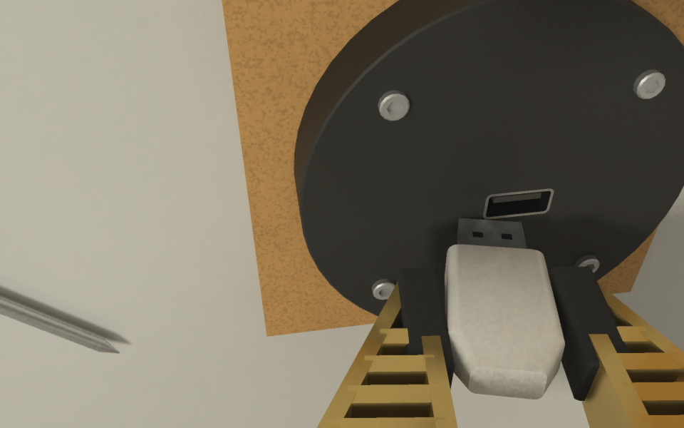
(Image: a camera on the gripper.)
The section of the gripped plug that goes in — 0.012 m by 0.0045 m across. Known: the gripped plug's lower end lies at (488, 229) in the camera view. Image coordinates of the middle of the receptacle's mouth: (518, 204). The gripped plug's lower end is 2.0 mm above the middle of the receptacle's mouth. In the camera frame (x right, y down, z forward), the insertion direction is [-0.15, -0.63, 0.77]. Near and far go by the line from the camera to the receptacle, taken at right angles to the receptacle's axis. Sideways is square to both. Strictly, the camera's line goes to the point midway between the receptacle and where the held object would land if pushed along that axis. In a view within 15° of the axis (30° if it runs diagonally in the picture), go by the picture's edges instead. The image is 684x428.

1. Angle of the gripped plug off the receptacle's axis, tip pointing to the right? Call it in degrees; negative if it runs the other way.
10

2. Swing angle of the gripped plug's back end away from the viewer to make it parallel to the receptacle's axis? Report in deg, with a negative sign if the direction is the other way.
15

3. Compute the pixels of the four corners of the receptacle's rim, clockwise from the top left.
(489, 196), (551, 190), (546, 210), (485, 217)

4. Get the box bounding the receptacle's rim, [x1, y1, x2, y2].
[485, 190, 551, 217]

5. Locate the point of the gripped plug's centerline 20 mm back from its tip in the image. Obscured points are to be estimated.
(496, 293)

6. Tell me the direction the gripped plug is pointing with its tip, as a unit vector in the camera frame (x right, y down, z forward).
[0.14, -0.52, 0.84]

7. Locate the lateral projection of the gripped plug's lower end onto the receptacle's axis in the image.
(522, 210)

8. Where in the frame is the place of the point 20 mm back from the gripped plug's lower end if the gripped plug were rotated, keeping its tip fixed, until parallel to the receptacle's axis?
(528, 304)

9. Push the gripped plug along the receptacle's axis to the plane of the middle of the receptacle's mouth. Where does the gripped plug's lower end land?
(485, 222)
